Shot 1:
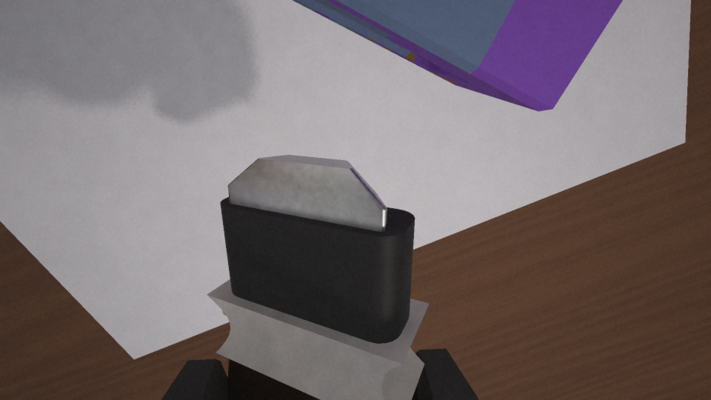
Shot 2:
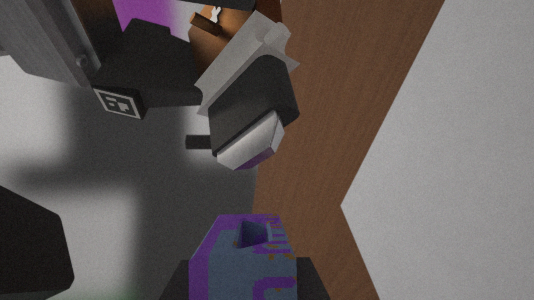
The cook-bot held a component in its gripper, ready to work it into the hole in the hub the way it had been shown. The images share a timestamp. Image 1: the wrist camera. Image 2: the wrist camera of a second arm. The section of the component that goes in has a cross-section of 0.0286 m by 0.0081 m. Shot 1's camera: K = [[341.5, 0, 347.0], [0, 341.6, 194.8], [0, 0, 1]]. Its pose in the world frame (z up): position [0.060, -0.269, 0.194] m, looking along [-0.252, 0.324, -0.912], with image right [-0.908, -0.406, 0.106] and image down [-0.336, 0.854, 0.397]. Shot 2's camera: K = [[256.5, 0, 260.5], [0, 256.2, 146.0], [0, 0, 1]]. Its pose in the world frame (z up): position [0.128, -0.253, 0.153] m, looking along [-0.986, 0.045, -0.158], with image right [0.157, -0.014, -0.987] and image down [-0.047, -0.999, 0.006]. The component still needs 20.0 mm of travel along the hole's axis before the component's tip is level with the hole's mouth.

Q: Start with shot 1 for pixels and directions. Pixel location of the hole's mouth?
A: [367, 33]

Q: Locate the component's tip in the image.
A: [309, 160]

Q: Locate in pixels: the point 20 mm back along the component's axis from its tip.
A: [314, 272]

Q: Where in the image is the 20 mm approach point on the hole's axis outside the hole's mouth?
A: [312, 163]

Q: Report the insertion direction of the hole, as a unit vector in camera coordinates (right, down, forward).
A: [0.41, -0.85, -0.32]

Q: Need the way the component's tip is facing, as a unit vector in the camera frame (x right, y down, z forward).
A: [-0.01, -0.95, -0.31]

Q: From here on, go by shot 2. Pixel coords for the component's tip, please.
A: [256, 160]

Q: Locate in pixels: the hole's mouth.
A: [253, 229]

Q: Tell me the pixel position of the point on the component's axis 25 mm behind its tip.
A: [244, 91]

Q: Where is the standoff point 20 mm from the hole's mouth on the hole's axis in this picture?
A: [252, 160]

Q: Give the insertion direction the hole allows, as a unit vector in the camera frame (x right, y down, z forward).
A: [0.01, 1.00, -0.05]

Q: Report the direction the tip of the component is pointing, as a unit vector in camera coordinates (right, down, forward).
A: [0.17, 0.89, -0.43]

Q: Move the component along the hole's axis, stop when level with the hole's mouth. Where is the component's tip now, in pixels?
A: [257, 230]

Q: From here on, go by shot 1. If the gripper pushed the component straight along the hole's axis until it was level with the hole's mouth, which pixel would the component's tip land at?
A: [362, 31]

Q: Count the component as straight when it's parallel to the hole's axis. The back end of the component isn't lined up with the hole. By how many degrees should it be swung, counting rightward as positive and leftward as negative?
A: -24°

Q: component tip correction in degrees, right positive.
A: 24

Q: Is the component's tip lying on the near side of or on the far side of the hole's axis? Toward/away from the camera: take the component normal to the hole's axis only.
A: Far side

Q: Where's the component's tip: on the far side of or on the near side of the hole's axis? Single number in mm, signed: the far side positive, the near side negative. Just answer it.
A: 0.9

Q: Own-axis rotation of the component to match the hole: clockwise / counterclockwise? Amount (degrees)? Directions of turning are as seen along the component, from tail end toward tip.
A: 42° clockwise

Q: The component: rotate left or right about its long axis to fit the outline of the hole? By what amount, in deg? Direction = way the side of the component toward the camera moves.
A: 42° right

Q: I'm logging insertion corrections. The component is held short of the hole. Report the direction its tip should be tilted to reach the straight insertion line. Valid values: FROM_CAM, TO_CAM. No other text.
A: TO_CAM

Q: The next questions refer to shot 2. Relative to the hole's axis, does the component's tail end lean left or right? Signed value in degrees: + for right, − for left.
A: -9

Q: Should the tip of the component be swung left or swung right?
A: It should be swung left.
